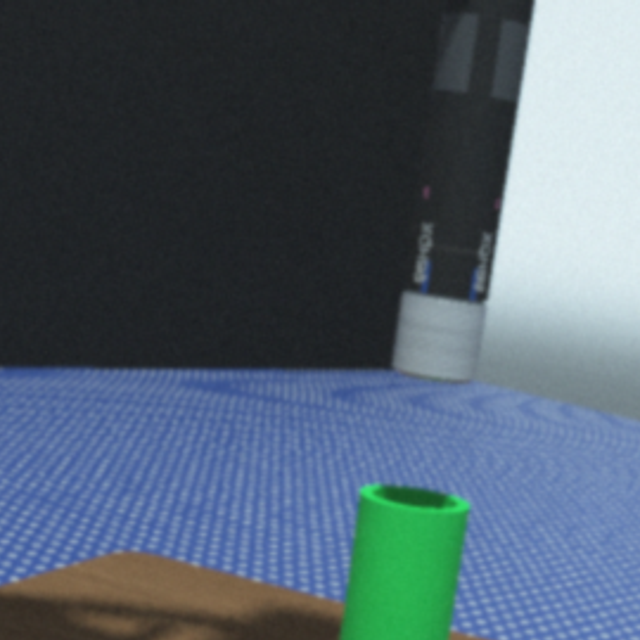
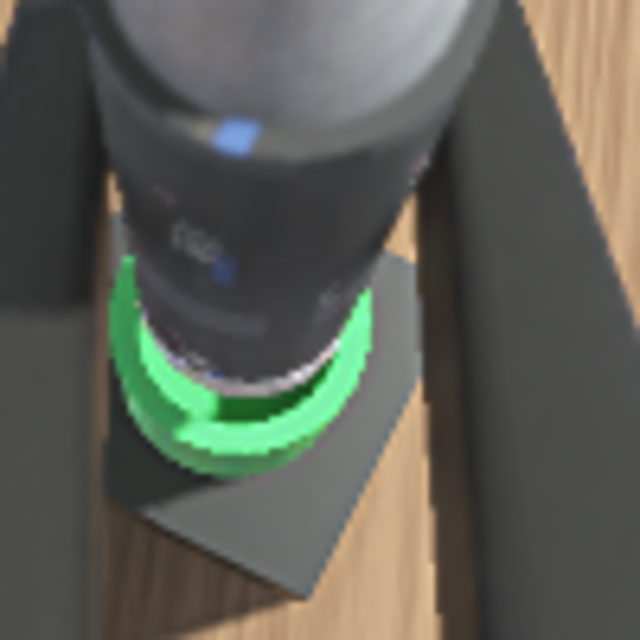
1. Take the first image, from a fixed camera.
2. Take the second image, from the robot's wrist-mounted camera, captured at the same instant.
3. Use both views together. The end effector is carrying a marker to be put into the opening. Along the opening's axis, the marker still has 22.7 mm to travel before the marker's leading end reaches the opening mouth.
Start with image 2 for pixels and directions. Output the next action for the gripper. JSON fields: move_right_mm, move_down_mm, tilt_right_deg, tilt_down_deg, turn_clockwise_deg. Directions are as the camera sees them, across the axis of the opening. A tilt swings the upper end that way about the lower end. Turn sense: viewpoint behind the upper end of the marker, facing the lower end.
{"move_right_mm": -0.1, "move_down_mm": 0.1, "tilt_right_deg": 0, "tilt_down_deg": 0, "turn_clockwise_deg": 0}
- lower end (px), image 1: (433,377)
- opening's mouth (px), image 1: (415,498)
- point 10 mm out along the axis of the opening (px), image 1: (422,445)
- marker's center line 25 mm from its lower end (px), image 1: (454,237)
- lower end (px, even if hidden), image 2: (245,291)
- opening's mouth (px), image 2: (239,321)
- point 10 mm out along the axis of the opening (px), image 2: (241,309)
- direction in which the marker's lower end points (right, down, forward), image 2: [0.00, 0.15, 0.99]
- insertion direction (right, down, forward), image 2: [0.00, 0.15, 0.99]
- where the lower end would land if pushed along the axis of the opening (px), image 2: (240,320)
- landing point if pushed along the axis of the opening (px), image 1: (415,498)
